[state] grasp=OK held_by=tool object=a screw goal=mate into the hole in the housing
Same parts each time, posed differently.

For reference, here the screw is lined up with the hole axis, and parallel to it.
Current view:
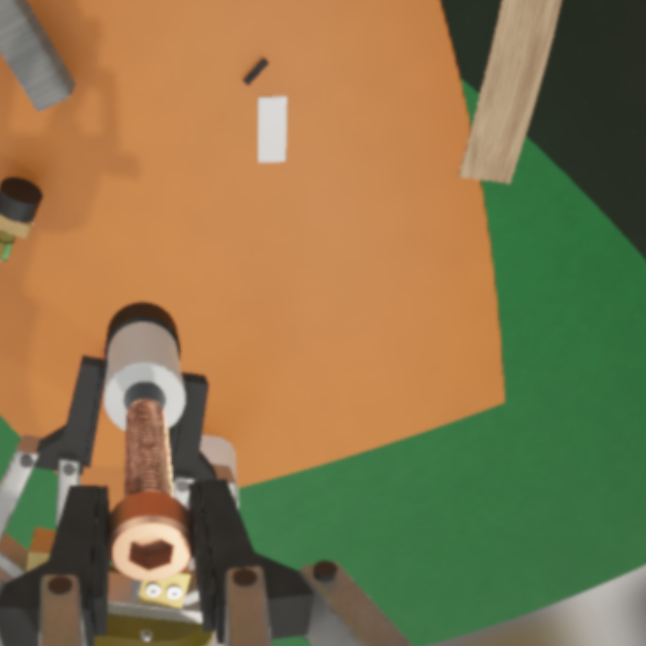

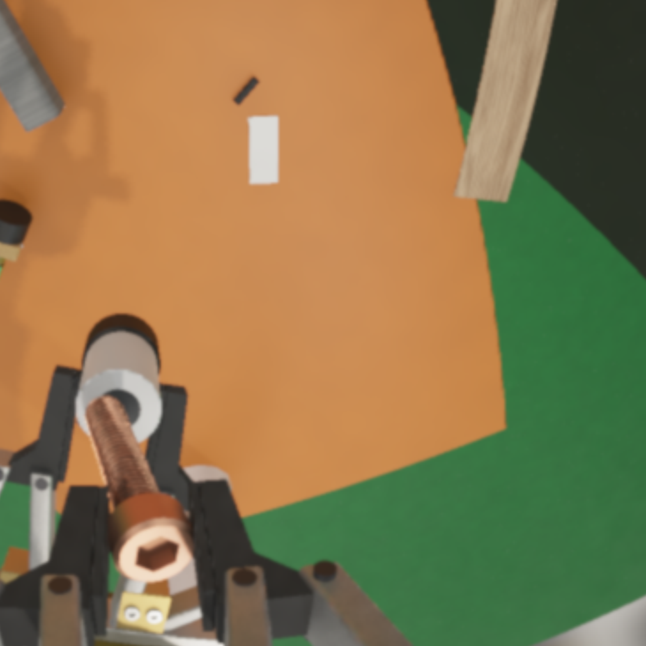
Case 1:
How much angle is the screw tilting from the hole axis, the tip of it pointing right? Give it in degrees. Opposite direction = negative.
-13
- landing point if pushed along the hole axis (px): (103, 410)
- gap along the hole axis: 1 mm

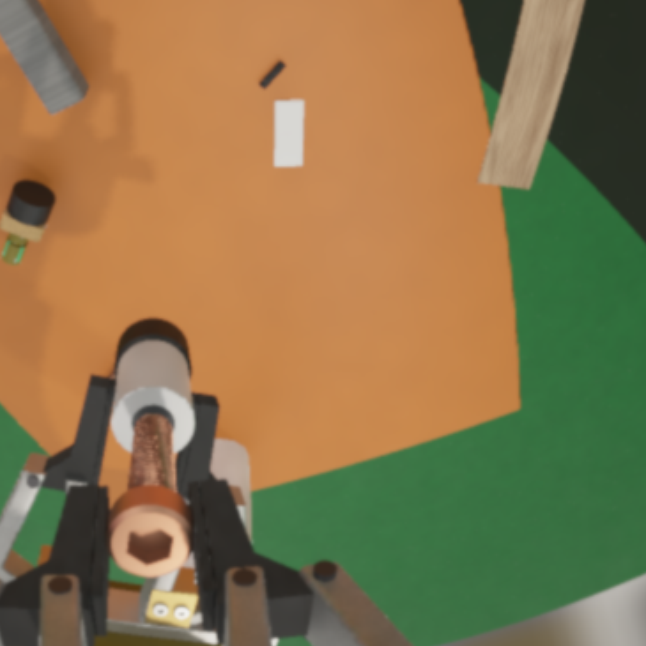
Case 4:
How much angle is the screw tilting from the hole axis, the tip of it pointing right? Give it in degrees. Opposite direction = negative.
1
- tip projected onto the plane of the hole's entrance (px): (153, 425)
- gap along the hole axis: 4 mm

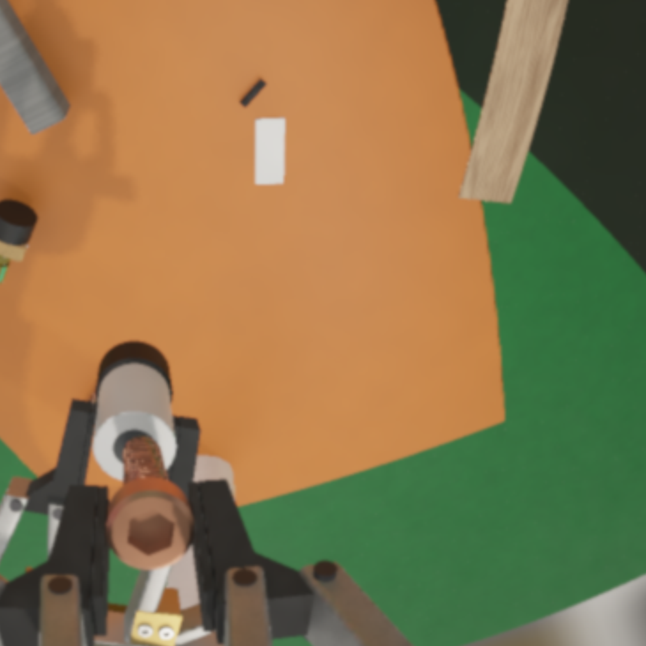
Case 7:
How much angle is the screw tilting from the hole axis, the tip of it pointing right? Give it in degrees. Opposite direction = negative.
-1
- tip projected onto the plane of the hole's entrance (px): (142, 449)
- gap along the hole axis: 3 mm
